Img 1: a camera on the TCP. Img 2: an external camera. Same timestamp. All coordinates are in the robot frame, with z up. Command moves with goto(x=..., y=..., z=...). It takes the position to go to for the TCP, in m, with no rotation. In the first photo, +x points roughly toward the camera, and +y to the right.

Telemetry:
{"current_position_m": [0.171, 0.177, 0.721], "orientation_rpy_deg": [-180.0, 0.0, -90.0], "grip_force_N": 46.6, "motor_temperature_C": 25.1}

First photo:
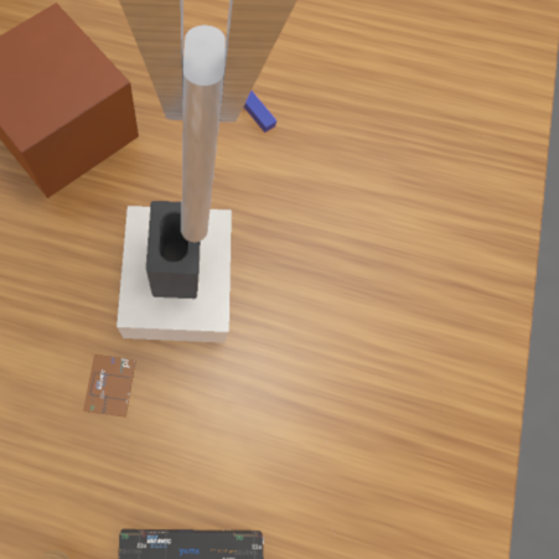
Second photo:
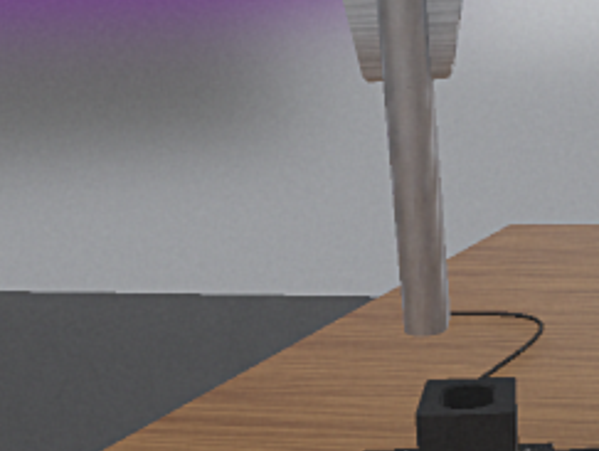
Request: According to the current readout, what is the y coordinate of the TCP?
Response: 0.177
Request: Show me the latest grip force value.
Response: 46.6 N
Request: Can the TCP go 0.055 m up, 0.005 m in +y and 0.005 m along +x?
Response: goto(x=0.176, y=0.182, z=0.776)
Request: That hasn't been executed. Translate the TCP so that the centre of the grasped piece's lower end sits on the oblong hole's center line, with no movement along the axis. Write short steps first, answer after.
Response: Now at [0.171, 0.177, 0.721]
Move by [0.000, -0.009, 0.000]
x: 0.171 + 0.000 = 0.171
y: 0.177 - 0.009 = 0.168
z: 0.721 + 0.000 = 0.721
Final answer: goto(x=0.171, y=0.168, z=0.721)
